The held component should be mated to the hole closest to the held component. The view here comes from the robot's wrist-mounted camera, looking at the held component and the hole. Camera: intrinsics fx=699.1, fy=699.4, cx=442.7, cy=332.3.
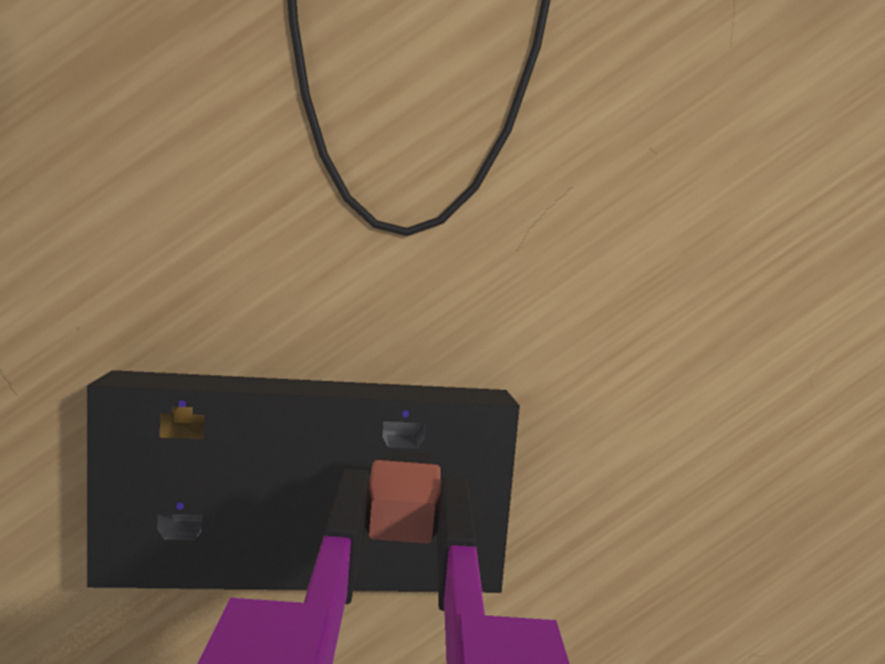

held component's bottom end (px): (406, 464)
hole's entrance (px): (404, 435)
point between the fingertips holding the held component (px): (403, 503)
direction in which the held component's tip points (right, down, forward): [-0.02, -0.19, 0.98]
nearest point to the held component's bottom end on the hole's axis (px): (408, 457)
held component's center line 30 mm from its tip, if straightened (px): (414, 508)
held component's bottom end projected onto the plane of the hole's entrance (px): (402, 441)
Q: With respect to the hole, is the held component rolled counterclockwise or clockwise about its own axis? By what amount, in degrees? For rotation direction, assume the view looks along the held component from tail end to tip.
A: 0 degrees
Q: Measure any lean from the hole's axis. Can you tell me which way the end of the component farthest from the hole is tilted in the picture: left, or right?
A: Left
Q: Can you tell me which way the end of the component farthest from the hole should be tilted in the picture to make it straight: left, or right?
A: Right
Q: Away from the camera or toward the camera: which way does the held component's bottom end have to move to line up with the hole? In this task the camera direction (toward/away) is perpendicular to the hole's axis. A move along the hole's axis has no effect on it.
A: toward
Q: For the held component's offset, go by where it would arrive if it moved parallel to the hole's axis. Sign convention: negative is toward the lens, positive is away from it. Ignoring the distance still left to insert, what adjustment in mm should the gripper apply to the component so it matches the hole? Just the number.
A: -1.8
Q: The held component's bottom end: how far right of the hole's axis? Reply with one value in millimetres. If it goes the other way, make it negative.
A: -0.8
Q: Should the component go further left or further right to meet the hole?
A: right
